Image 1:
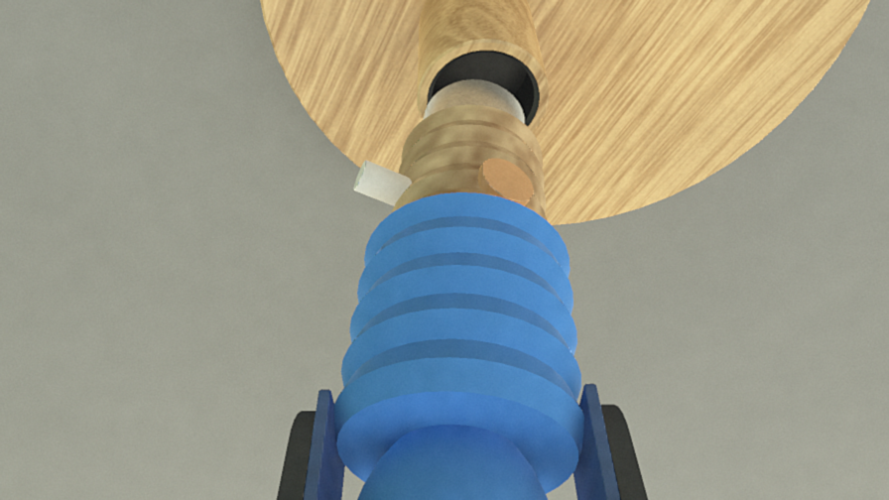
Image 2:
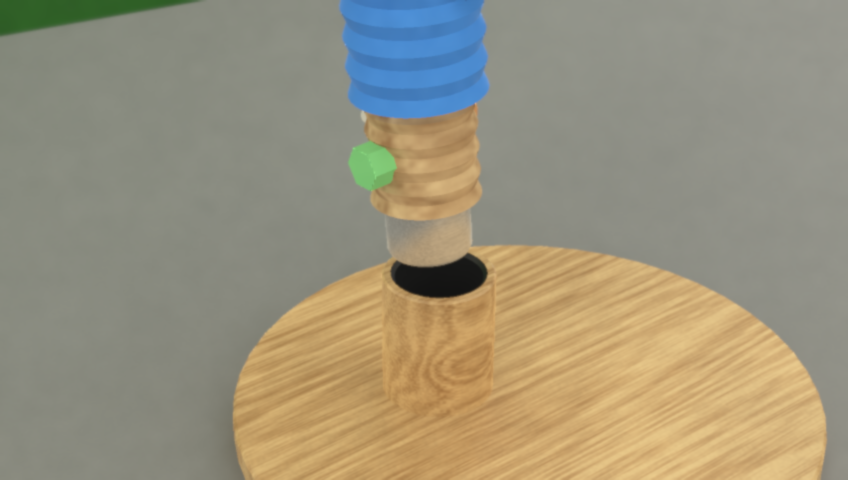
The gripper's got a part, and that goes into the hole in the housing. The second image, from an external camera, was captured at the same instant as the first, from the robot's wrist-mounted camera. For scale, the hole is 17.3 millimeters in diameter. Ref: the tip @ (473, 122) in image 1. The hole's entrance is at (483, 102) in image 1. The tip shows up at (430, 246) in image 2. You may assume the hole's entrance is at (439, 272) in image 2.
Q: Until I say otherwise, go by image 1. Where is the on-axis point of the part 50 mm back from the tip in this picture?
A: (460, 387)
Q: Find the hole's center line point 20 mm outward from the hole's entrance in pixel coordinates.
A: (491, 177)
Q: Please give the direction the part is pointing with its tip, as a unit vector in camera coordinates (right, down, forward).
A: [0.06, -0.71, 0.70]
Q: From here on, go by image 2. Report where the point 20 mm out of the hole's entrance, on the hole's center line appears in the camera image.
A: (440, 180)
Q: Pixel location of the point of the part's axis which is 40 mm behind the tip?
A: (415, 51)
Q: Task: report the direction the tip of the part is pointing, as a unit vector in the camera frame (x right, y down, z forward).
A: [0.07, 0.87, 0.48]
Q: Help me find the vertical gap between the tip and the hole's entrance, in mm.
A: 5.4 mm
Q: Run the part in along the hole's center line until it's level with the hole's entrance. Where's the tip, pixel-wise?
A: (429, 270)
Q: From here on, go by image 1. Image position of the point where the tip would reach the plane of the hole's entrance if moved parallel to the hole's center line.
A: (472, 103)
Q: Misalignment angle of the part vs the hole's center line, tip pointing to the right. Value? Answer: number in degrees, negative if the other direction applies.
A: 4
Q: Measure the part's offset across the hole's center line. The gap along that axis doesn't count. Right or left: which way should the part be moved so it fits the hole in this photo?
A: right
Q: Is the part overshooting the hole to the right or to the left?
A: left
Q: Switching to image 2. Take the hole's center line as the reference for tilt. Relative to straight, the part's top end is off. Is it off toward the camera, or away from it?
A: away
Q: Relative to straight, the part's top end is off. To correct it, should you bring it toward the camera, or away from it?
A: toward
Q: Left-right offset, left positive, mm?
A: 1.8 mm
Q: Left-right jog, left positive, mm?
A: -1.8 mm
